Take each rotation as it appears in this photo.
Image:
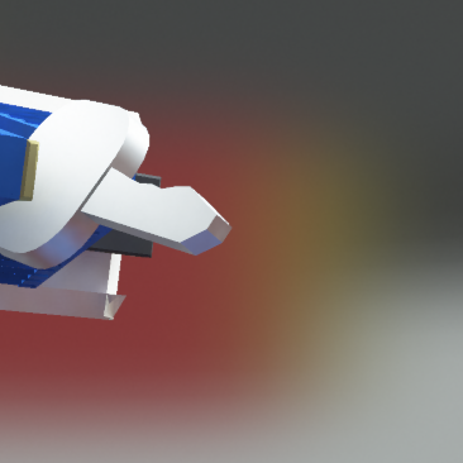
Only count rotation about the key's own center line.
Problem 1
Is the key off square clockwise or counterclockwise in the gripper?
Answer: clockwise
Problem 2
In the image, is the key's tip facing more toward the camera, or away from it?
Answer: toward
